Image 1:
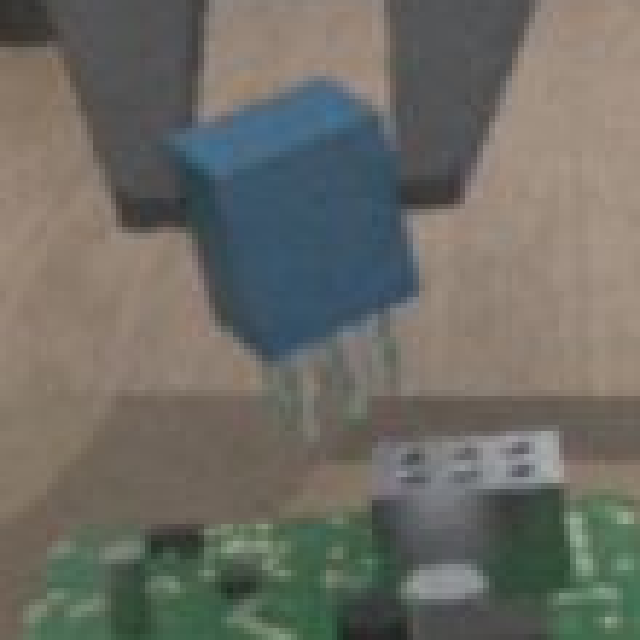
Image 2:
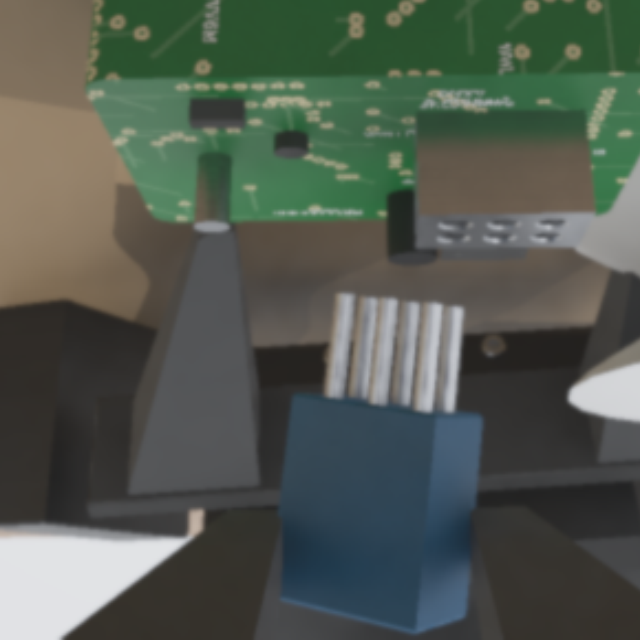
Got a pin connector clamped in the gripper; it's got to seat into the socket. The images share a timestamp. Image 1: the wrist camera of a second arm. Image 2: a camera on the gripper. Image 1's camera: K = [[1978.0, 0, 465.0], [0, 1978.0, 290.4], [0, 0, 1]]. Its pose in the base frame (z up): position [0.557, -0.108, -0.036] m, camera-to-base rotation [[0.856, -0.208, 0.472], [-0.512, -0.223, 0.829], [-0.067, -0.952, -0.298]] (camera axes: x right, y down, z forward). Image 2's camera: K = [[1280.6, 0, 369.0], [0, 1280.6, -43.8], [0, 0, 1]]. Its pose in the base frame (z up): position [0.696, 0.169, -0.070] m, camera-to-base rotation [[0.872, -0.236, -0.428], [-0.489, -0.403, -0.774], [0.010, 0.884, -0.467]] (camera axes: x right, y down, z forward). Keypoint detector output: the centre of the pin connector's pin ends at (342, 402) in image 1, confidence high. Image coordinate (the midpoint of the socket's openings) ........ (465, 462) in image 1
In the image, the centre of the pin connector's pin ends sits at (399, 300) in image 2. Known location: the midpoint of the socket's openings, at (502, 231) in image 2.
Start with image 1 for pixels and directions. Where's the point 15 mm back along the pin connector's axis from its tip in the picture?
(306, 264)
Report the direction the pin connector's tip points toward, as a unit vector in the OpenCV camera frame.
[0.18, 0.86, 0.48]
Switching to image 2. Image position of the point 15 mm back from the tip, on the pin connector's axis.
(383, 452)
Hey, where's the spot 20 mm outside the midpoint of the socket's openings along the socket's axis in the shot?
(513, 428)
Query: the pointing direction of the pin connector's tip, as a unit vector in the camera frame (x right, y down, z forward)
[0.11, -0.95, 0.27]
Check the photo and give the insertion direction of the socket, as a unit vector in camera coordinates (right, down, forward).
[-0.01, -0.88, 0.47]
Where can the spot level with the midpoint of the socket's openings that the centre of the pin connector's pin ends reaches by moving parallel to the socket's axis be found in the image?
(398, 233)
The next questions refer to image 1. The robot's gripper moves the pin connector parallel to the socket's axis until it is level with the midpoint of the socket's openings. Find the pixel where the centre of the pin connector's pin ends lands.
(348, 472)
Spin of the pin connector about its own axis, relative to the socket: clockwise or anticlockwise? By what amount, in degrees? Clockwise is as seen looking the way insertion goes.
27° anticlockwise
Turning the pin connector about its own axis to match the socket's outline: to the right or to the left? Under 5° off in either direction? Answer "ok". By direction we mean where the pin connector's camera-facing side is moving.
Left
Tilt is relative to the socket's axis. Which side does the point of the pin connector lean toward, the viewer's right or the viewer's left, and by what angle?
The viewer's right, 8°
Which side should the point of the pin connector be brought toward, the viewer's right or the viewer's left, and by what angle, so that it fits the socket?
The viewer's left, 8°
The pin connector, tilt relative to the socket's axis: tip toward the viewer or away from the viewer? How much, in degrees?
12° away
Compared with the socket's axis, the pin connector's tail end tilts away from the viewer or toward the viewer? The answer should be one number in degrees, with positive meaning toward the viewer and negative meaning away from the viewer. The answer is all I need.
12
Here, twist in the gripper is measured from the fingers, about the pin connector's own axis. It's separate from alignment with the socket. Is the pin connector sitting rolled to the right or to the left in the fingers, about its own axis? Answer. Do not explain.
Right
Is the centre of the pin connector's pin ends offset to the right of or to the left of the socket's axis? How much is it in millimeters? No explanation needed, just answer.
11.1 mm left
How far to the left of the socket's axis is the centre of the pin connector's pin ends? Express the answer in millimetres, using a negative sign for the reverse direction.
11.1
